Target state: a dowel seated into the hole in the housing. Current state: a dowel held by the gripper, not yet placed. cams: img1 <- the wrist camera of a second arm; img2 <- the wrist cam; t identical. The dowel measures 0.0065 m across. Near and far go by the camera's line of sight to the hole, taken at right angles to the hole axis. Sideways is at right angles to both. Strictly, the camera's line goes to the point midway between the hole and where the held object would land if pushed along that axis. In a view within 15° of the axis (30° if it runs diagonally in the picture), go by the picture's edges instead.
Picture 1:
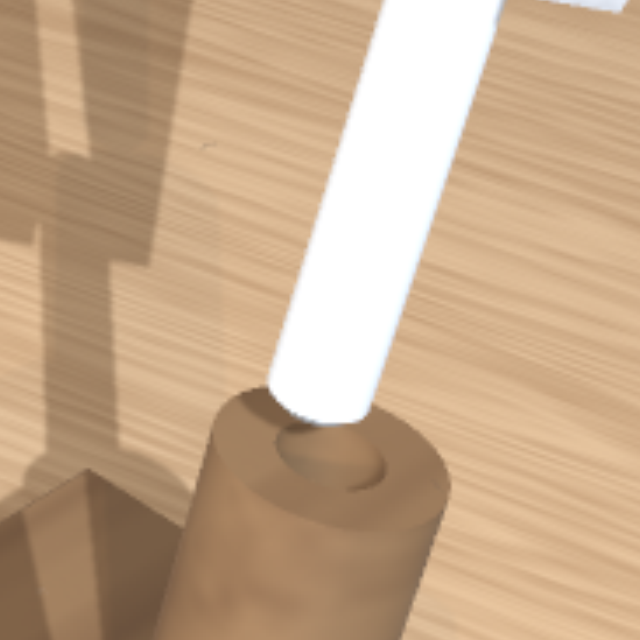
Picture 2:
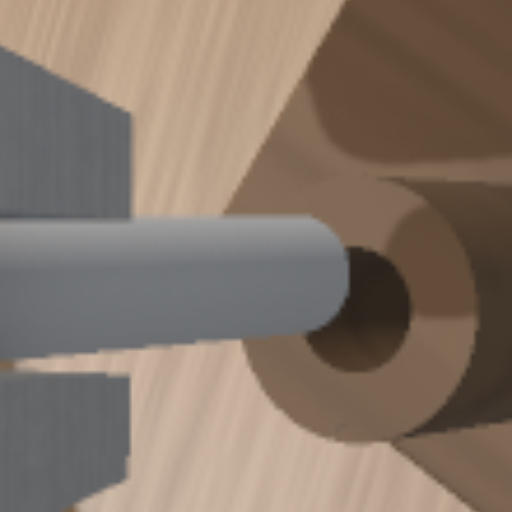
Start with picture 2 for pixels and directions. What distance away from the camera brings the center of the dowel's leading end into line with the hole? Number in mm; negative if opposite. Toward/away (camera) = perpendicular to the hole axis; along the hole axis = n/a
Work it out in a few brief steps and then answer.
Picture 2: tip at (305, 274), hole at (354, 310)
Picture 1: tip at (314, 403), hole at (331, 455)
Let g be the gap along the axis, d the offset away from picture 2's camera, and s the offset downward in picture 2
s ≈ -2.1 mm
In picture 2 it looks 2.7 mm out along the axis: 0.46 g + 0.89 d + 0.01 s = 2.7
In picture 1 it looks 2.8 mm out along the axis: 0.84 g - 0.53 d + 0.13 s = 2.8
Solving: g = 4.2 mm, d = 0.9 mm
Answer: -0.9
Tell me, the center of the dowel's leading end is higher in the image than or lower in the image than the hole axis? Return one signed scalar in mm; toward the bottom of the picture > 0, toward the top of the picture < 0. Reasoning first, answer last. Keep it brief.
Tip at (305, 274), hole at (354, 310)
Gap along the axis ≈ 4.2 mm
Pushed straight in, it lands at (340, 273)
Its miss has a component of 37.4 px toward the top of the picture
Scale that way ≈ 17.53 px/mm
Offset = 37.4 / 17.53 = 2.1 mm
Answer: -2.1
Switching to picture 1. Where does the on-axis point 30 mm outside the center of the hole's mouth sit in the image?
(459, 41)
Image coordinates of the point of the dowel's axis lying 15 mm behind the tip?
(379, 201)
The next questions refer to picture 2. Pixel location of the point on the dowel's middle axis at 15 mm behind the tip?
(162, 281)
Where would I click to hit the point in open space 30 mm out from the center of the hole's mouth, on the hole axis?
(56, 325)
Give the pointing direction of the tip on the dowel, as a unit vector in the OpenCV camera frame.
[0.46, -0.06, 0.88]
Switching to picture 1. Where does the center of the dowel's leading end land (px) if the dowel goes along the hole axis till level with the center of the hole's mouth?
(298, 456)
